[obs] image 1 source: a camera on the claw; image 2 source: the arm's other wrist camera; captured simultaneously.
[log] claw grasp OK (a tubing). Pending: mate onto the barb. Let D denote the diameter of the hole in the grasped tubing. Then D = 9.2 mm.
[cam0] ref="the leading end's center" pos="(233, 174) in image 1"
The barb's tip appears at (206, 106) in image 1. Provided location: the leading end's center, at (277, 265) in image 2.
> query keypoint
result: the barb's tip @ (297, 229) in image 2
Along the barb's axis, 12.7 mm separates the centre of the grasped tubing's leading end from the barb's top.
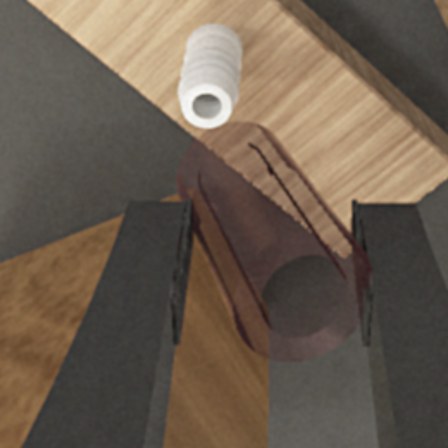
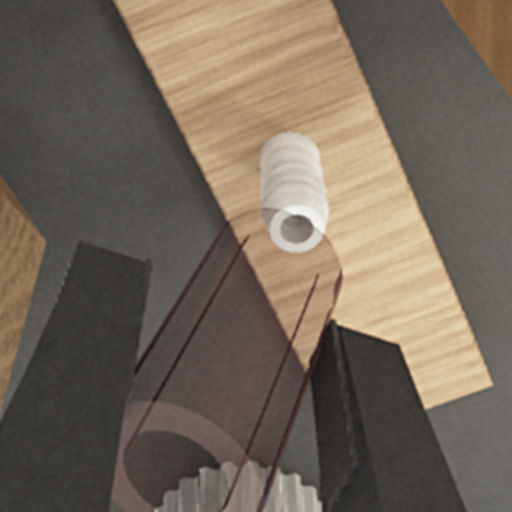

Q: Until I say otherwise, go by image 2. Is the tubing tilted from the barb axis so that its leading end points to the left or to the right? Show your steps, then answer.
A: Leading end at (277, 265)
20 mm back along its center line: (212, 401)
If it were straight, that would be at (286, 406)
The difference has a component of 74.7 px to the left
At about 11.45 px/mm, that's 74.7 / 11.45 = 6.5 mm
Its tail end leans asin(6.5 / 20) = 19° that way, so its leading end points to the right
So: right
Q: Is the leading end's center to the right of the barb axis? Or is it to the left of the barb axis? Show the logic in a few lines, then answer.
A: Leading end at (277, 265), barb at (297, 229)
Gap along the axis ≈ 12.7 mm
Pushed straight on, it lands at (273, 202)
Its miss has a component of 20.9 px to the left
Scale that way ≈ 8.02 px/mm
Offset = 20.9 / 8.02 = 2.6 mm
So: left
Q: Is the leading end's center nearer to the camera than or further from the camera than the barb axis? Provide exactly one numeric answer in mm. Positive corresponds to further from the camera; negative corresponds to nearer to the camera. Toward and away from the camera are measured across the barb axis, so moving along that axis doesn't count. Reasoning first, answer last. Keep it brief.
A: Image 2: leading end at (277, 265), barb at (297, 229)
Image 1: leading end at (233, 174), barb at (206, 106)
Let g be the gap along the axis, d the offset away from image 2's camera, and s the offset to the right in image 2
s ≈ -2.6 mm
In image 2 it looks 3.6 mm out along the axis: 0.56 g + 0.83 d + 0.02 s = 3.6
In image 1 it looks 8.0 mm out along the axis: 0.51 g - 0.7 d + 0.5 s = 8.0
Solving: g = 12.6 mm, d = -4.1 mm
So: -4.1
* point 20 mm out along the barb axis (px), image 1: (194, 191)
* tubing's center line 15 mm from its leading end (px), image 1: (266, 231)
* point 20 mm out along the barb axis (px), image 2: (308, 339)
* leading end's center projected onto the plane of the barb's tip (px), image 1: (237, 121)
